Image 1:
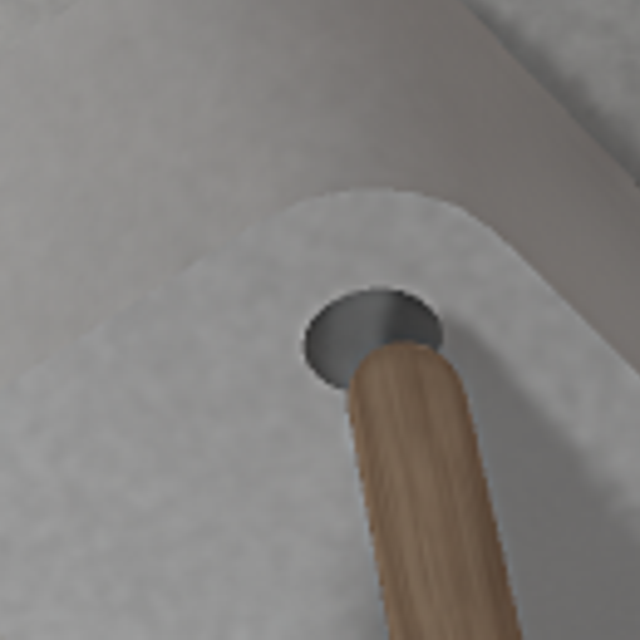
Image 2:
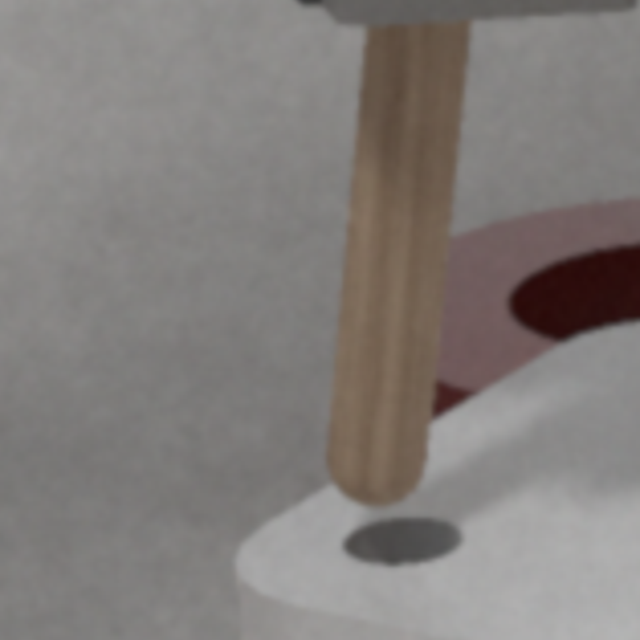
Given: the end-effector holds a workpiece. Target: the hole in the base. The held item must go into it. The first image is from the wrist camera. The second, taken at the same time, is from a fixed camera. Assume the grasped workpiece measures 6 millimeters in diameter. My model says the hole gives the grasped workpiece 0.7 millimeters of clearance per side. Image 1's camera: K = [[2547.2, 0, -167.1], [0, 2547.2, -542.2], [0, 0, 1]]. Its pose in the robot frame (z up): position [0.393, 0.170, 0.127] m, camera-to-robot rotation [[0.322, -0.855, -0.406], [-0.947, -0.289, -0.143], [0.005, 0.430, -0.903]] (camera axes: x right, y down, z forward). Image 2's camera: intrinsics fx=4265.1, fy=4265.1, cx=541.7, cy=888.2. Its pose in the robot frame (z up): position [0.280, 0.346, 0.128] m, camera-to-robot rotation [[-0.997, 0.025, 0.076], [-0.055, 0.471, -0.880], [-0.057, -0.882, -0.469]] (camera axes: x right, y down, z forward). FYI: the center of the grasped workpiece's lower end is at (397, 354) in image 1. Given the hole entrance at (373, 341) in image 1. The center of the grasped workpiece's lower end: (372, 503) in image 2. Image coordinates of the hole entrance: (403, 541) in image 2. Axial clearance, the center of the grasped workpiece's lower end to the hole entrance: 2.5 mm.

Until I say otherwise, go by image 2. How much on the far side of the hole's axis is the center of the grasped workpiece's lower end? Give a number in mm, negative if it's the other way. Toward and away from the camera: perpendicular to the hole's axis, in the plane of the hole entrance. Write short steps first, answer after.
Image 2: leading end at (372, 503), hole at (403, 541)
Image 1: leading end at (397, 354), hole at (373, 341)
Let g be the gap along the axis, d the offset away from image 2's camera, and s the offset to the right in image 2
s ≈ -1.7 mm
In image 2 it looks 2.4 mm out along the axis: 0.92 g + 0.39 d = 2.4
In image 1 it looks 1.0 mm across the axis (right is positive): 0.88 d - 0.47 s = 1.0
Solving: g = 2.5 mm, d = 0.2 mm
Answer: 0.2

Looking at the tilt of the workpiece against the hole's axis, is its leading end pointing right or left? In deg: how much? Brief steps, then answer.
Leading end at (372, 503)
20 mm back along its center line: (403, 181)
If it were straight, that would be at (345, 184)
The difference has a component of 57.6 px right
At about 17.24 px/mm, that's 57.6 / 17.24 = 3.3 mm
Its rear end leans asin(3.3 / 20) = 9° that way, so its leading end points left
Answer: left, 9 deg
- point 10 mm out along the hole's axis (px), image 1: (412, 492)
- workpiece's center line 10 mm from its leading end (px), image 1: (434, 532)
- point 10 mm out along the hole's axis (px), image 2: (390, 385)
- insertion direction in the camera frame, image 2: [0.06, 0.88, 0.47]
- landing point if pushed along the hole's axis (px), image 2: (375, 541)
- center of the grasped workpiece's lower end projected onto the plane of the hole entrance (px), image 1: (387, 318)

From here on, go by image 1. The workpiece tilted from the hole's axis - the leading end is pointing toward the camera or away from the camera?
toward
